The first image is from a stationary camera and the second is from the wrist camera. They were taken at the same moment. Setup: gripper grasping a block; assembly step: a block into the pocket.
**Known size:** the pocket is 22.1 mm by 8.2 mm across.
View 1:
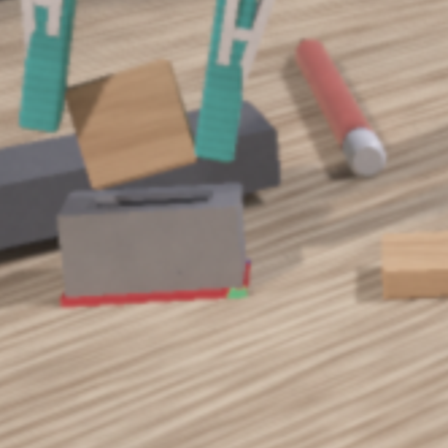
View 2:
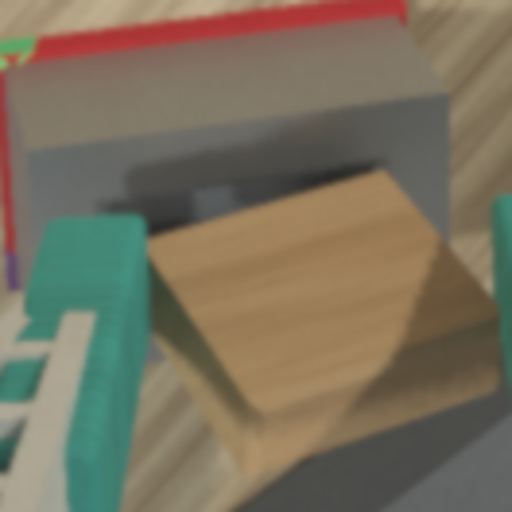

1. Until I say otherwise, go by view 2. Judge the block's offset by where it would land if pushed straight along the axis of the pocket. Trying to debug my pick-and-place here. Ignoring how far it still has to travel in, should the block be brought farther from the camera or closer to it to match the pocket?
Farther

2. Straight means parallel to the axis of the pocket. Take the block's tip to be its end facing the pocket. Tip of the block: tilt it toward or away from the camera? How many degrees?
Away, 13°

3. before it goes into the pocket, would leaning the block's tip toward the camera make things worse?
yes

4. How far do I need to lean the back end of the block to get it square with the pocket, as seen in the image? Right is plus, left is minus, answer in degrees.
-9°

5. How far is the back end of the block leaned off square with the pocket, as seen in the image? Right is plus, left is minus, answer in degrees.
9°
